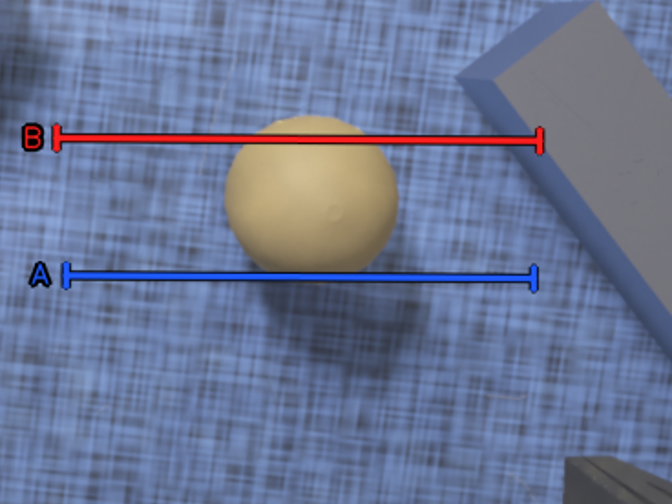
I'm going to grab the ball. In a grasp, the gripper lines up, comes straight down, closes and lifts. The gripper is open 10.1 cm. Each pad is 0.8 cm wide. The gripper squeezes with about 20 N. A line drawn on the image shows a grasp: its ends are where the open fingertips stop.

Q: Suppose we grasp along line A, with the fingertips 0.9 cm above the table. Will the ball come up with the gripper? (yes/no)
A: no
